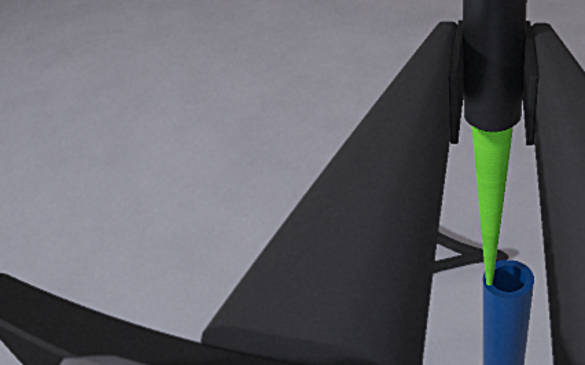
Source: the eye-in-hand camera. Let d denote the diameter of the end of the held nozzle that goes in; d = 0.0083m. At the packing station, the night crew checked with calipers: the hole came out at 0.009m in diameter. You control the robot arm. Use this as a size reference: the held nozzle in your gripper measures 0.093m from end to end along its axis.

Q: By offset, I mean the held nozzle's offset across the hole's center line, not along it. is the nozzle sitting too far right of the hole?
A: no
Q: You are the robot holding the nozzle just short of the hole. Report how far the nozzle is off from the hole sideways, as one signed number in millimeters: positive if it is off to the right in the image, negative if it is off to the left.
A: -4.8 mm
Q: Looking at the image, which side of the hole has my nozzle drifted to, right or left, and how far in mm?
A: Left, 4.8 mm
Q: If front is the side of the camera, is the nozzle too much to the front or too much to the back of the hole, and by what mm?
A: Too much to the front, 1.7 mm.
